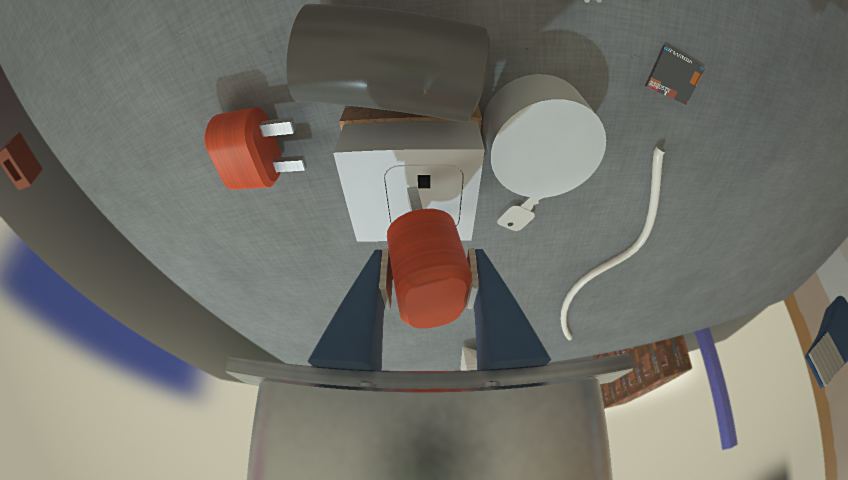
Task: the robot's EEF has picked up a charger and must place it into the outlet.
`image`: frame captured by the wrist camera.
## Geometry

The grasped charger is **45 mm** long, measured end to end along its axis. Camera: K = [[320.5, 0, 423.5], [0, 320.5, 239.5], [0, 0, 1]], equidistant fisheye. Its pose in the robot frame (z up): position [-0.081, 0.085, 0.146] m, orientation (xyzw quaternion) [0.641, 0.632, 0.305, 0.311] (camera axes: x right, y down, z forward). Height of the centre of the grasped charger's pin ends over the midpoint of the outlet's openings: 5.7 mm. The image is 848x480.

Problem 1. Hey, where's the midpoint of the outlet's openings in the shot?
(424, 201)
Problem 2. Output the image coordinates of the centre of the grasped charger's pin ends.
(413, 210)
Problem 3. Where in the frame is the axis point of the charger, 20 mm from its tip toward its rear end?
(421, 248)
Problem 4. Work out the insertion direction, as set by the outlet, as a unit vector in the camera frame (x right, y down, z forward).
[0.00, -0.78, 0.62]
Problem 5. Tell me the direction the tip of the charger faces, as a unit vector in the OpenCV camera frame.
[-0.19, -0.77, 0.60]
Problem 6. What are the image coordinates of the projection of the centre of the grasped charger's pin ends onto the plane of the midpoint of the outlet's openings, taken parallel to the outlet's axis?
(413, 201)
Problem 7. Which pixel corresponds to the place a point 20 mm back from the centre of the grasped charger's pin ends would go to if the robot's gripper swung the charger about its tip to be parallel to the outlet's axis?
(411, 248)
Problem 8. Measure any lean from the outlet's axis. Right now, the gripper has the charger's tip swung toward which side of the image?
Left
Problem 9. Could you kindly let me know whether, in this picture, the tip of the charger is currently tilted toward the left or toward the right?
The tip is tilted toward the left.
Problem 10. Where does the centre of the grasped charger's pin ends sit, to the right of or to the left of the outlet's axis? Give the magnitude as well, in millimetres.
4.8 mm left
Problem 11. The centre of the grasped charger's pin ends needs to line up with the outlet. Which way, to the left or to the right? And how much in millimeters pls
4.8 mm right
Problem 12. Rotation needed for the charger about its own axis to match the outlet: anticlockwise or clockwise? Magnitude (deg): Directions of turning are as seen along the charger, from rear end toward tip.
0°
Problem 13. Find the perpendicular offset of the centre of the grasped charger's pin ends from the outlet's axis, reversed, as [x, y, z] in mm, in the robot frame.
[0.0, 4.8, 0.0]
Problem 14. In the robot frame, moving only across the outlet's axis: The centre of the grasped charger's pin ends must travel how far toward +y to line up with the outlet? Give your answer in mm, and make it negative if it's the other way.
4.8
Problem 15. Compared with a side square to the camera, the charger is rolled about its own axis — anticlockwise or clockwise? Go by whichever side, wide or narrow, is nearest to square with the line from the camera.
clockwise
